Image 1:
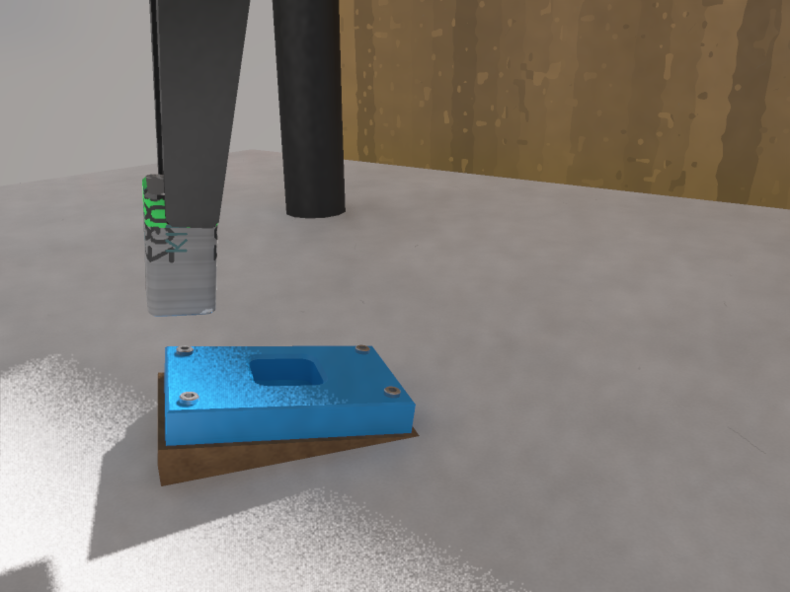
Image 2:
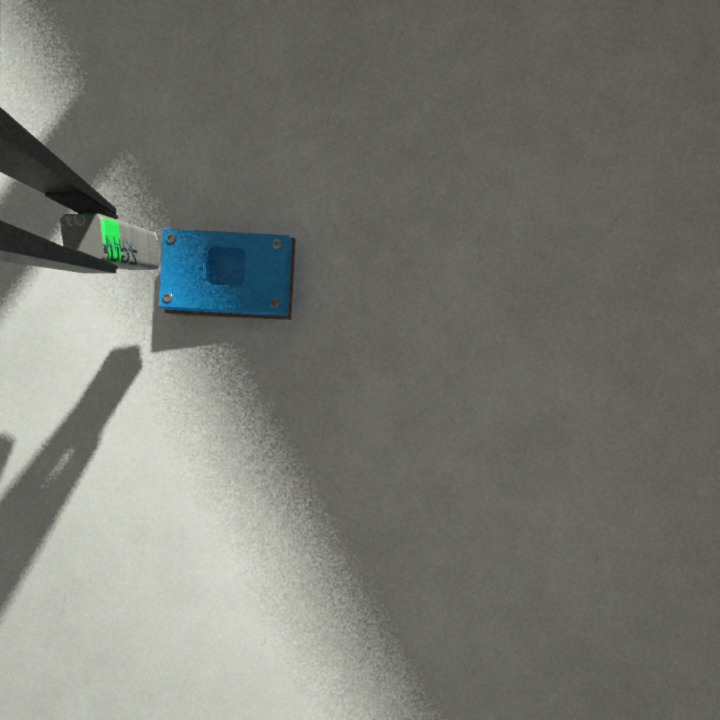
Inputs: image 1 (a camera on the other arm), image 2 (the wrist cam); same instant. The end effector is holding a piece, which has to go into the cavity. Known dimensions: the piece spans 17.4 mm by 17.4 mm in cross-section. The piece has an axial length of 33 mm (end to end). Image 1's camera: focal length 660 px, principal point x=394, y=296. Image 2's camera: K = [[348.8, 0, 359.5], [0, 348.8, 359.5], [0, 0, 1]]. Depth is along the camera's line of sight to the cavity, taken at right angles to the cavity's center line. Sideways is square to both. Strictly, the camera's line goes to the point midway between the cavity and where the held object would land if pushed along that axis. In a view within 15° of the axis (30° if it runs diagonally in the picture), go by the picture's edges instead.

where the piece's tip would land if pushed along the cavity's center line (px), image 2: x=166, y=263
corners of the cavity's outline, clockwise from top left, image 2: x=206, y=245, x=244, y=247, x=242, y=285, x=204, y=283
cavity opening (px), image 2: x=224, y=265
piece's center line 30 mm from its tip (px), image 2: x=89, y=239
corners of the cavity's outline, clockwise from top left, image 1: x=247, y=355, x=312, y=355, x=326, y=383, x=256, y=384
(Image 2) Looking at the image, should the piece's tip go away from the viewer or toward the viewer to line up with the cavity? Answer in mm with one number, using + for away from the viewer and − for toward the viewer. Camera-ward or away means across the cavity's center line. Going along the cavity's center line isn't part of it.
-27.4
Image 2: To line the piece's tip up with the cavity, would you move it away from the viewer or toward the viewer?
toward
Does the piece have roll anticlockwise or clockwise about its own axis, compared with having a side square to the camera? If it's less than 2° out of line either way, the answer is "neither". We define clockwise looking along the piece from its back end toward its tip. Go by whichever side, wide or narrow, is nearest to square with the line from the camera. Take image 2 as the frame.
anticlockwise
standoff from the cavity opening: 20.9 mm
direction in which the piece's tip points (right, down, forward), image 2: [0.05, -0.15, 0.99]
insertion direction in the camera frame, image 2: [0.00, 0.00, 1.00]
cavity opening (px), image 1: x=286, y=368
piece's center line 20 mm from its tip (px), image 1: x=180, y=234
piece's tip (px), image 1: x=180, y=301
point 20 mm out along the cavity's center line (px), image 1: x=291, y=306
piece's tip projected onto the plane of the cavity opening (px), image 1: x=177, y=371
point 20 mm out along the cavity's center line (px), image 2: x=208, y=254
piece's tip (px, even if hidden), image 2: x=141, y=251
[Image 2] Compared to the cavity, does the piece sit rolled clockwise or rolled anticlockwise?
anticlockwise
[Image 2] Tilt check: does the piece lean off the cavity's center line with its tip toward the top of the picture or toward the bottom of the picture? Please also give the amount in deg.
up, 9°
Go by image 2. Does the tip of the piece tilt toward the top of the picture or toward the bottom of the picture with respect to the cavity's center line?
up
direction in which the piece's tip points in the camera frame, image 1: [-0.14, 0.89, 0.44]
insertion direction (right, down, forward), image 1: [-0.13, 0.95, 0.30]
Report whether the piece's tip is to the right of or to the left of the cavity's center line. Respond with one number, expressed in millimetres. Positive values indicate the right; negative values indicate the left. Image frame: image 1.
-30.6
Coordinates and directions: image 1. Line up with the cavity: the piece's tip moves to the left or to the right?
right
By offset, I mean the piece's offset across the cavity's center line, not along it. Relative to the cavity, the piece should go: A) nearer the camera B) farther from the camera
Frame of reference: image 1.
B
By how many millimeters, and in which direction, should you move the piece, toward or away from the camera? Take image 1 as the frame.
4.4 mm away from the camera
